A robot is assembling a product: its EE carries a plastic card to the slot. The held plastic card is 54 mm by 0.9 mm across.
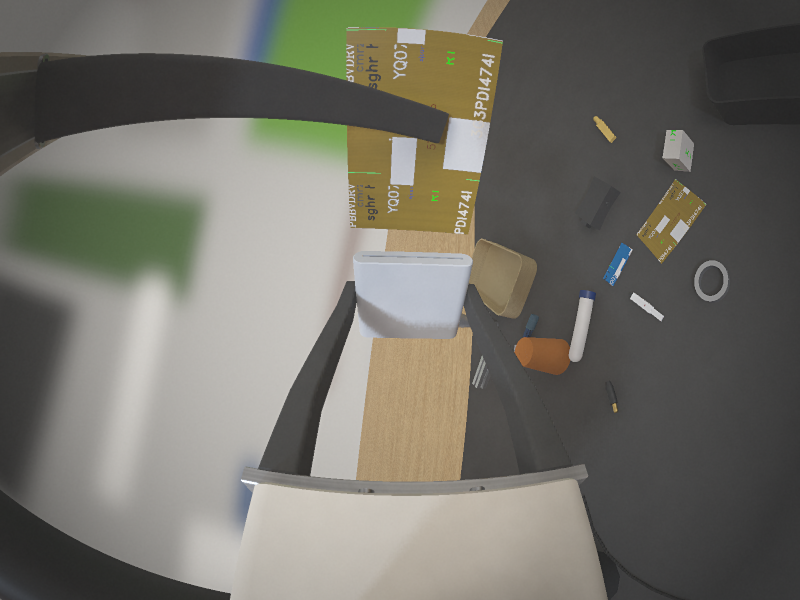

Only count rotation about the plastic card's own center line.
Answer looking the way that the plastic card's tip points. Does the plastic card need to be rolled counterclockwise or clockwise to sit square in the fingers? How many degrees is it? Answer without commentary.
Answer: counterclockwise, 31.7°

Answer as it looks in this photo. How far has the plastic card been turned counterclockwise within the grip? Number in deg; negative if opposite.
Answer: -31.7

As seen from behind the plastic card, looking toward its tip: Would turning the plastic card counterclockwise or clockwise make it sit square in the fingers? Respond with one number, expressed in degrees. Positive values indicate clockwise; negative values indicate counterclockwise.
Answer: -31.7

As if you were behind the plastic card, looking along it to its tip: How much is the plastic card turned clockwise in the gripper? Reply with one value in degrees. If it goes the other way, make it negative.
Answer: +31.7
